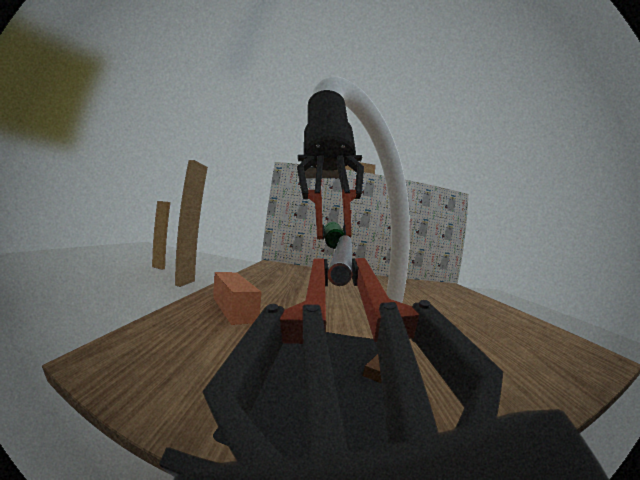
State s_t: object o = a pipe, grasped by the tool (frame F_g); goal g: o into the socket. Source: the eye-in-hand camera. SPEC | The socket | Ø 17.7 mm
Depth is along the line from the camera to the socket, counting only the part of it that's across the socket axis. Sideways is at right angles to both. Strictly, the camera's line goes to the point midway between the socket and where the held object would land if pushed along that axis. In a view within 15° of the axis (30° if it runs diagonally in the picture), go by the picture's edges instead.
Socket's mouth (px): x=335, y=239
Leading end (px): x=345, y=241
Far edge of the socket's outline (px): x=338, y=246
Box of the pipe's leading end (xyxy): [338, 235, 351, 248]
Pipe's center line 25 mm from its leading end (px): x=344, y=245
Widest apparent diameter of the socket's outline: 16 px
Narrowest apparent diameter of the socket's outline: 15 px
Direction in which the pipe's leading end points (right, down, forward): [0.14, -0.13, 0.98]
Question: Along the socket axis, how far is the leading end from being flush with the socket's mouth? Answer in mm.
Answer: Unclear at this size: roughly 0 to 24 mm. A closer look would help.
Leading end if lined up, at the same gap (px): x=336, y=241
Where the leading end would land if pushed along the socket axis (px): x=344, y=239
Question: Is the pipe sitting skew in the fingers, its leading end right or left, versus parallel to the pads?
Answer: Right
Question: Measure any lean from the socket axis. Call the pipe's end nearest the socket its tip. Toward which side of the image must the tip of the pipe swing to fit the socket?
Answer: Left
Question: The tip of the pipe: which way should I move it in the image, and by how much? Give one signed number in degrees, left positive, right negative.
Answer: 5°
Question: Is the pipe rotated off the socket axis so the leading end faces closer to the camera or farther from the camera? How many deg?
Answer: 11 degrees farther
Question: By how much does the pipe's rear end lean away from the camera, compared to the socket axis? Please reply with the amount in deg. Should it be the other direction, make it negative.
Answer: -11
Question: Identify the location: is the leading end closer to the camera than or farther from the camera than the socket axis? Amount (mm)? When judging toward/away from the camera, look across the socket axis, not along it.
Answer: 3.7 mm farther
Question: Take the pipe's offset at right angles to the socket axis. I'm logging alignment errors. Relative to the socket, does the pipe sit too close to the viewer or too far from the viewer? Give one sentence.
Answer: It sits too far from the viewer.
